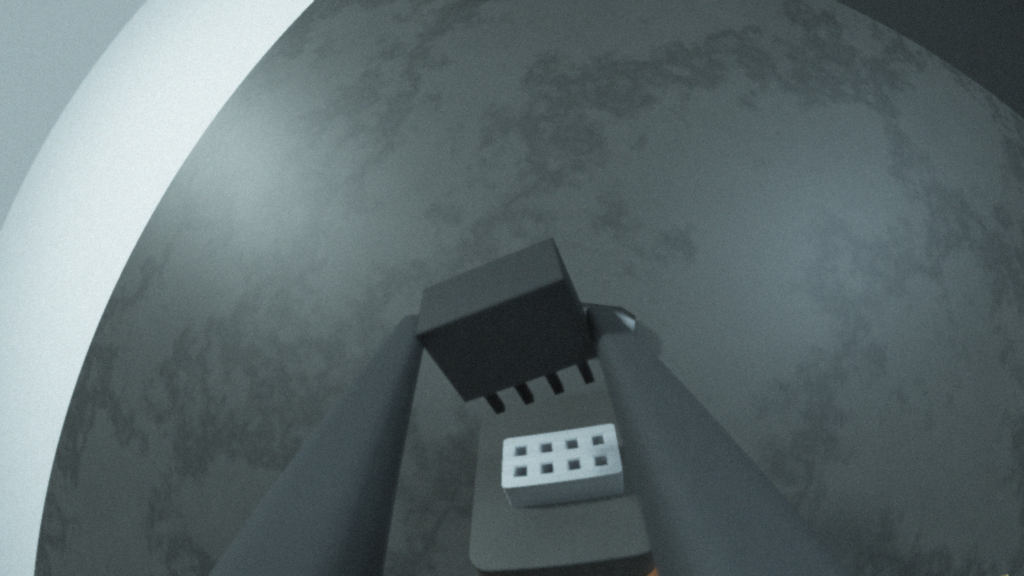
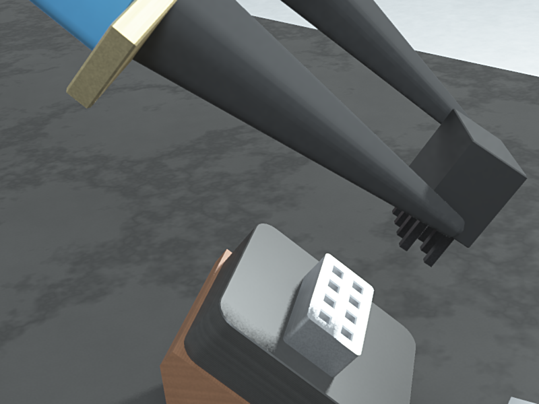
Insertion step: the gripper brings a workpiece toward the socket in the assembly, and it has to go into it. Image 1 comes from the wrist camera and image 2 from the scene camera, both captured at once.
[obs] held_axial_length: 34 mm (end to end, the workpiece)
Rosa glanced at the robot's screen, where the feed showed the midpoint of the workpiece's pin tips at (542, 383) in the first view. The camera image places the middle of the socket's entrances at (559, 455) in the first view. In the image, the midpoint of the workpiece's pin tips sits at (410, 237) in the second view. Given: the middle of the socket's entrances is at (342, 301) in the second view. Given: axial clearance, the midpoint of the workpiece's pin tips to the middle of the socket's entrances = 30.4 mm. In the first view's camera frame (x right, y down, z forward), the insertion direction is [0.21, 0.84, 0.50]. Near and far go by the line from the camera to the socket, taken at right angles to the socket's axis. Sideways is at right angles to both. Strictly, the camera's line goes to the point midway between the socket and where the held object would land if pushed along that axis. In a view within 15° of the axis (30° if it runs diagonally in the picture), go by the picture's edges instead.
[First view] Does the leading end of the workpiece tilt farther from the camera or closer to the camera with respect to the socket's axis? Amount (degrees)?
3 deg farther
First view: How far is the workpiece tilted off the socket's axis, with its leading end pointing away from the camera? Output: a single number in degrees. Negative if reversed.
3
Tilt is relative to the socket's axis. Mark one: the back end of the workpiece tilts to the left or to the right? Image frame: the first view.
left
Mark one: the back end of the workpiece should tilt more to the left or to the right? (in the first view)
right
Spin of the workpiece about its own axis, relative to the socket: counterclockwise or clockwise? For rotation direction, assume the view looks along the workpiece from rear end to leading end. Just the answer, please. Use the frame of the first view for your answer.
Counterclockwise
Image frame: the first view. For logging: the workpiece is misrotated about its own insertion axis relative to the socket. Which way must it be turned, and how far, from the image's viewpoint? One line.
clockwise 3 degrees
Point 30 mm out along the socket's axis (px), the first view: (543, 385)
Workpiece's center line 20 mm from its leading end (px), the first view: (511, 329)
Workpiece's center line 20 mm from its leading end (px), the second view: (455, 181)
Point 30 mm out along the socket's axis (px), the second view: (408, 237)
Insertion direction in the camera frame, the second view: [-0.57, 0.65, 0.50]
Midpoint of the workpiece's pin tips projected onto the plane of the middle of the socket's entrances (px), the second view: (343, 302)
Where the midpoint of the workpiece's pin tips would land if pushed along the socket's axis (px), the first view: (559, 454)
